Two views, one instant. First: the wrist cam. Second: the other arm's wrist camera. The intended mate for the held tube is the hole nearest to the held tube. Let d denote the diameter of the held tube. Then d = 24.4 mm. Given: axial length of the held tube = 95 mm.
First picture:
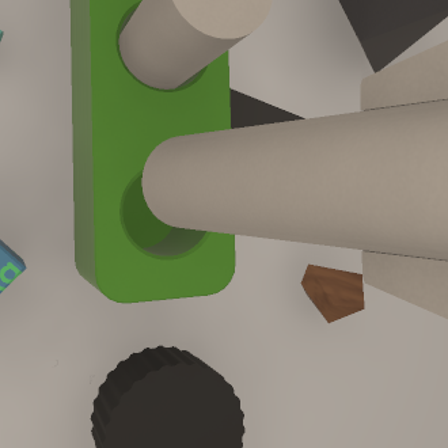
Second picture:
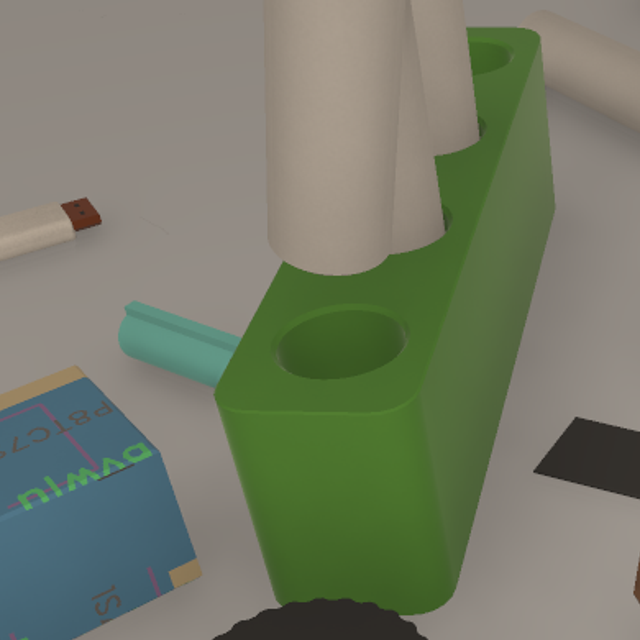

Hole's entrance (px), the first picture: (169, 210)
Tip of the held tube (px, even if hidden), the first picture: (182, 181)
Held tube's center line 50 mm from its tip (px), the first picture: (300, 180)
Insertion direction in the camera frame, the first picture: [-0.40, 0.07, 0.91]
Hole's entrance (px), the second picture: (340, 340)
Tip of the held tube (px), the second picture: (330, 244)
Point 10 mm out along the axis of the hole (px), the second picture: (331, 298)
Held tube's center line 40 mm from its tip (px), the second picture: (333, 57)
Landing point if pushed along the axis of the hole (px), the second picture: (346, 320)
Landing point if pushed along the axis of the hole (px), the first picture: (166, 184)

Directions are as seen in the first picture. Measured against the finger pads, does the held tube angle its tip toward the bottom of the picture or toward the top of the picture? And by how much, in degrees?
0 degrees

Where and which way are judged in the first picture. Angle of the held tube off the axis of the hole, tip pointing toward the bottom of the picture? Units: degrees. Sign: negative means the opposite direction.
-2

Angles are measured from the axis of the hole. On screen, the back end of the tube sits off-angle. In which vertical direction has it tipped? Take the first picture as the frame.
Down

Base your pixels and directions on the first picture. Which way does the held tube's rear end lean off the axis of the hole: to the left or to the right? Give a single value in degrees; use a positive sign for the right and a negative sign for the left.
+13

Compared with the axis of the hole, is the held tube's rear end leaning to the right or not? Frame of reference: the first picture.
Yes

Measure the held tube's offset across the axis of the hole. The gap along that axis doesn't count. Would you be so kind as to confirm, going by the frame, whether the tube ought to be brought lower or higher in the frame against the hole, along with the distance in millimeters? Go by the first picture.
Lower, 8 mm

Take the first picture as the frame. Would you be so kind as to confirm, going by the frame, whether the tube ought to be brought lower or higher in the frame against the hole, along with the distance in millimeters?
Lower, 8 mm

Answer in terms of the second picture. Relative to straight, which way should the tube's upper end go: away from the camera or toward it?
Its upper end should go away from the camera.

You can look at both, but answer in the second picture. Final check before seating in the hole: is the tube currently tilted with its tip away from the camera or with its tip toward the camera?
It is tilted with its tip 7° away from the camera.
